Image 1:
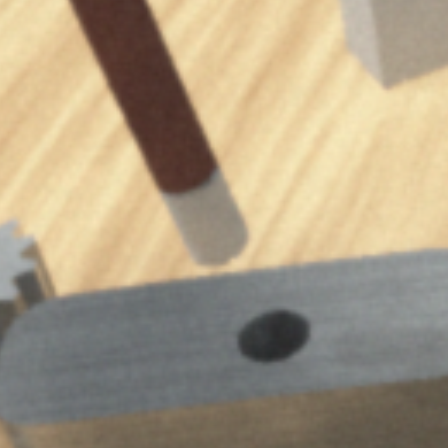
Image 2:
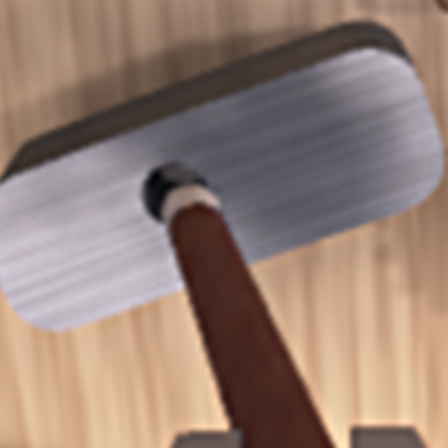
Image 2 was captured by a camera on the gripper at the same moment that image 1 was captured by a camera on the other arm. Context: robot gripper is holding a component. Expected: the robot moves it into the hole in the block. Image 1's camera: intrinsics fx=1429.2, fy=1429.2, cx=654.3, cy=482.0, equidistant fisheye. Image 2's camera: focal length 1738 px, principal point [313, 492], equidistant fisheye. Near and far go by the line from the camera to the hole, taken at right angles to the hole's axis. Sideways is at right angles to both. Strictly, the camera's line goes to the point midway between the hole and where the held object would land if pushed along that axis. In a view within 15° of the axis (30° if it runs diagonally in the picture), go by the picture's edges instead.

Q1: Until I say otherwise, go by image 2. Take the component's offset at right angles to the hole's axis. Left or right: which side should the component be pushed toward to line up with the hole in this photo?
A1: left
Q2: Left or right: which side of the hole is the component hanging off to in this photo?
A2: right
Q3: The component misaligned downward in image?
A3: No
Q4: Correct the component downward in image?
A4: Yes
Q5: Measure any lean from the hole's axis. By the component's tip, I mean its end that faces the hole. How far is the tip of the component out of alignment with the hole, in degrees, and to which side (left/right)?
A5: 7 degrees, left
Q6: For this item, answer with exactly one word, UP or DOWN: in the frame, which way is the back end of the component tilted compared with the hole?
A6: UP
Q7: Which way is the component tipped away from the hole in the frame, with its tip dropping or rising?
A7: dropping
